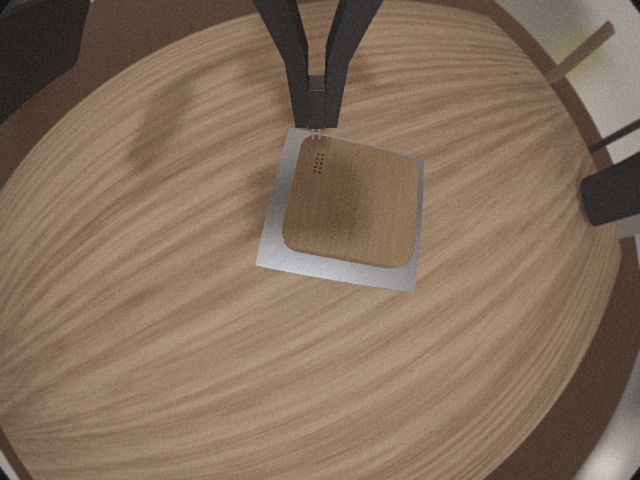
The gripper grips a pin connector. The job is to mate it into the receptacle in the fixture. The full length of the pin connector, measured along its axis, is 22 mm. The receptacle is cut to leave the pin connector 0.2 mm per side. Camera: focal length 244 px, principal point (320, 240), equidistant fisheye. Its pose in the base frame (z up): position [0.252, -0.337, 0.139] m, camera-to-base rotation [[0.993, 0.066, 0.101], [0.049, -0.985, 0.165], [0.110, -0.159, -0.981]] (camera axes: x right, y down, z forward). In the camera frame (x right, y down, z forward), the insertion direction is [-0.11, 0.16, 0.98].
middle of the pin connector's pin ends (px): (316, 130)
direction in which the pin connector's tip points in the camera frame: [-0.02, 0.47, 0.88]
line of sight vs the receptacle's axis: 27.9°
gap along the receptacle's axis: 28 mm
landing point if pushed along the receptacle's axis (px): (310, 161)

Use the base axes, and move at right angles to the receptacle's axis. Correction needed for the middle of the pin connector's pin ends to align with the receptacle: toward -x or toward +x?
+x

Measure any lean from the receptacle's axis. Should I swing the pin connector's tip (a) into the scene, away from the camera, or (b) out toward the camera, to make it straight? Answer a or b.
a

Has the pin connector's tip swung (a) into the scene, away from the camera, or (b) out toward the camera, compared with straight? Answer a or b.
b

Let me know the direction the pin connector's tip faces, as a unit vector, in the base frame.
[0.10, -0.32, -0.94]

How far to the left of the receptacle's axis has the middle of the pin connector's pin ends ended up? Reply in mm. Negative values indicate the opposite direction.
4

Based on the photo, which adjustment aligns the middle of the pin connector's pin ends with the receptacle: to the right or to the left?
right

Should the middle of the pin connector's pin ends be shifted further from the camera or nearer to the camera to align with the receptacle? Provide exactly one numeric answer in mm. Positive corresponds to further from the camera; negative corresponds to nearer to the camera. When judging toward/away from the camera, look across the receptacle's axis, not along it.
0

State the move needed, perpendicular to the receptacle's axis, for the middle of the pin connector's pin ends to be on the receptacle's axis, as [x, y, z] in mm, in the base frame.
[4.1, -0.5, 0.0]

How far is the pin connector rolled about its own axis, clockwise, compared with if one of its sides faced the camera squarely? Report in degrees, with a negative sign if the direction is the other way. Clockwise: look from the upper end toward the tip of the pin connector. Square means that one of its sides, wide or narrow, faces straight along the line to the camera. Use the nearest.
0.0

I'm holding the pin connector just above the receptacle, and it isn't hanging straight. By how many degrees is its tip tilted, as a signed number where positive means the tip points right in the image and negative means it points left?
8.0°

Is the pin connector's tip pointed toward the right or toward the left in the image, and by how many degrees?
Toward the right, 8.0°

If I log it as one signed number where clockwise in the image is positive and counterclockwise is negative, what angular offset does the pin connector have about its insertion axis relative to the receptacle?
-9.3°

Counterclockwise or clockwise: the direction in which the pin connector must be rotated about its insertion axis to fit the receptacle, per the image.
clockwise

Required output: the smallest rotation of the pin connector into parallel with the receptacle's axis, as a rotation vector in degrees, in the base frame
[18, 6, 0]
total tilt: 19.4°
